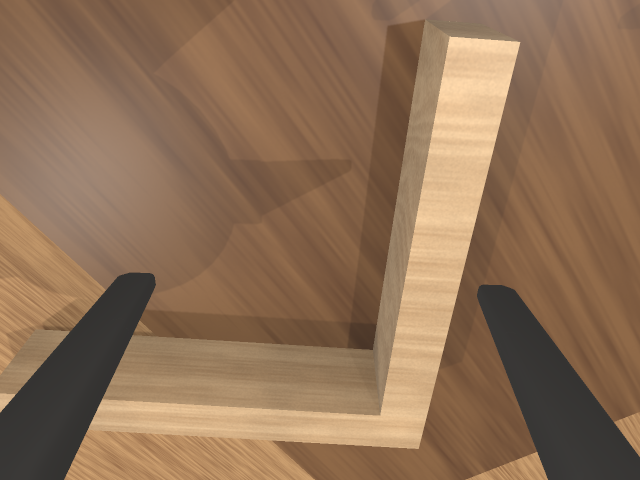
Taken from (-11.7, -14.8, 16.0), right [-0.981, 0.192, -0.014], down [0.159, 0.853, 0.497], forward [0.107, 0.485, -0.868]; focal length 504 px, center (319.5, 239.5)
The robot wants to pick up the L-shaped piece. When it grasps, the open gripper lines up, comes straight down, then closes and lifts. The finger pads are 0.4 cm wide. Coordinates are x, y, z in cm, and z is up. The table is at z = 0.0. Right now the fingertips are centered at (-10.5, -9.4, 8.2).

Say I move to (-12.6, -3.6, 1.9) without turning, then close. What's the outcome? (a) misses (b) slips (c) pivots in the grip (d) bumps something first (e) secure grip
e

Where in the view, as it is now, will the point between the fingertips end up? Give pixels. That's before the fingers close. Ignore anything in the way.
(412, 308)

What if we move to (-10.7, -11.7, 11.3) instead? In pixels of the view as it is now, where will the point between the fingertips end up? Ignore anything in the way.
(287, 274)

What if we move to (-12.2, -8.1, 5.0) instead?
(395, 246)

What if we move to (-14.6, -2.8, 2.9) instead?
(480, 336)
